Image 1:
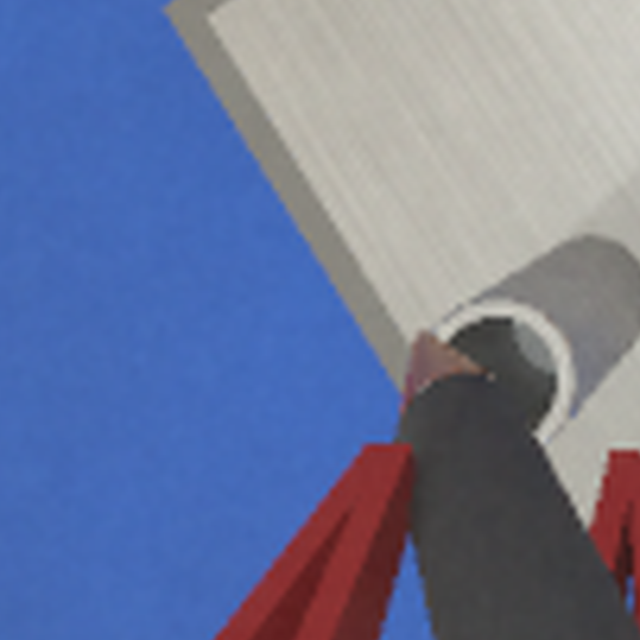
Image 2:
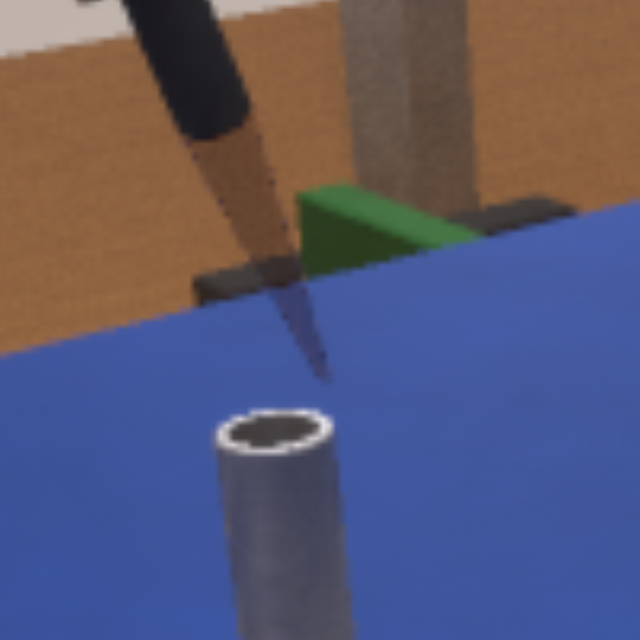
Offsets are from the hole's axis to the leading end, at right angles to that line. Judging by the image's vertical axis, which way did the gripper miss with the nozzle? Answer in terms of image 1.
Up
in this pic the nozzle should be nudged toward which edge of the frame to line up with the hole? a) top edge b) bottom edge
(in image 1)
b
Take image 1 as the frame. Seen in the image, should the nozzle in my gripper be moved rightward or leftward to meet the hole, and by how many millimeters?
Rightward, 5.8 mm
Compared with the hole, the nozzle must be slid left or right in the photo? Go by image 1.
Right
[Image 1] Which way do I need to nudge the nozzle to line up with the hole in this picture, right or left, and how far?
Right, 5.8 mm
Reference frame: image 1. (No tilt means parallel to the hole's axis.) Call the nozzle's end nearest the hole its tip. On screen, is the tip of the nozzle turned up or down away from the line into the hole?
up
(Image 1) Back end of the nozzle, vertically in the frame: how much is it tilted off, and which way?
2°, down
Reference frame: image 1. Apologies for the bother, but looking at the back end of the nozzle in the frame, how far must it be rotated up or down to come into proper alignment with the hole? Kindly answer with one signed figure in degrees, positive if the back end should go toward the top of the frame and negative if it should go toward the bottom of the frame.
+2°
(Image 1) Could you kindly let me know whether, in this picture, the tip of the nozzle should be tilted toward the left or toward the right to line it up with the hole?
The tip should be tilted toward the right.
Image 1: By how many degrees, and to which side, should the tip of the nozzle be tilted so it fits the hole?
19° to the right
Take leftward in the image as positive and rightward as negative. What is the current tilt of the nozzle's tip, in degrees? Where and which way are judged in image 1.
19°
